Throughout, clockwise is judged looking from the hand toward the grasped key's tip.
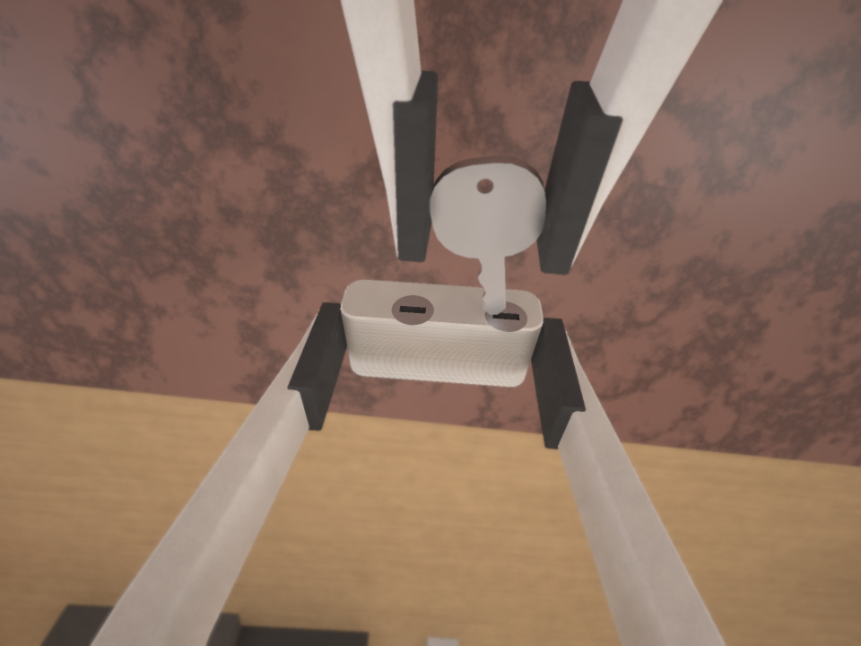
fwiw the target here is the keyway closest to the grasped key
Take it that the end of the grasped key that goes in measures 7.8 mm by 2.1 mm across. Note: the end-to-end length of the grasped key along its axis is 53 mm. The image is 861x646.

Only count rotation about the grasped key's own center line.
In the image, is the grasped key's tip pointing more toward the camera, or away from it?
Away
